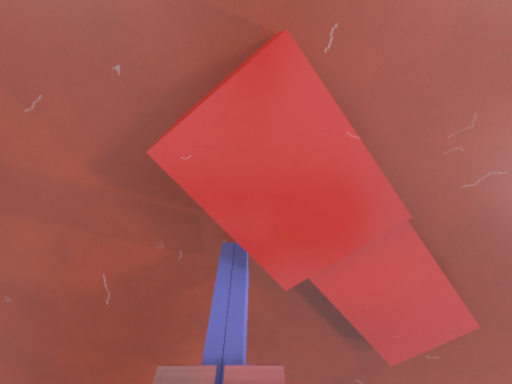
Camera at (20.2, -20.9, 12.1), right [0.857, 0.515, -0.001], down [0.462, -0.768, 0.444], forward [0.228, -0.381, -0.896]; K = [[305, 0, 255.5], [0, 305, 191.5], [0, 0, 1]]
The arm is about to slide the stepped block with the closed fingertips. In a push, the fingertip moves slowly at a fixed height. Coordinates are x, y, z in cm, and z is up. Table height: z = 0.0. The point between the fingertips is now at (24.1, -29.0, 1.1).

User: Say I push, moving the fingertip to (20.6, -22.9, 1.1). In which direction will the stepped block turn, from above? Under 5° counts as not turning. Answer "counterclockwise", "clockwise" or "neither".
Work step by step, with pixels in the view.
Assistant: The push goes from (235, 261) to (235, 101).
In the view, it goes mostly up.
The center of mass is at (324, 213). Projected to the push's height, it's at (322, 209).
The push's line passes left of the center of mass.
Pushing up, left of the center of mass, turns it clockwise.
Answer: clockwise

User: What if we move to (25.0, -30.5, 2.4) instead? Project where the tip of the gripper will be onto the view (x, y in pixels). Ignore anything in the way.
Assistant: (237, 312)
